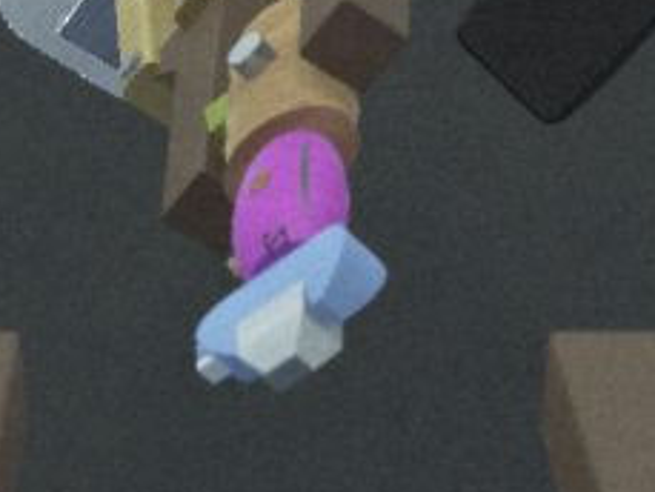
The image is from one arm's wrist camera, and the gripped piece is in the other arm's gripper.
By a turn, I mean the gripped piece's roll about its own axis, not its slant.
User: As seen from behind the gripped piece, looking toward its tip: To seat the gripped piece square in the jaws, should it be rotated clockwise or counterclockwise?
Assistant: clockwise

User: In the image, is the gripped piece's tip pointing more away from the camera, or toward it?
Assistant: toward

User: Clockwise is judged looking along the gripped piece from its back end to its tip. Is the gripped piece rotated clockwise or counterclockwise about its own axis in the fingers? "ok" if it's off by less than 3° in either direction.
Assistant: counterclockwise
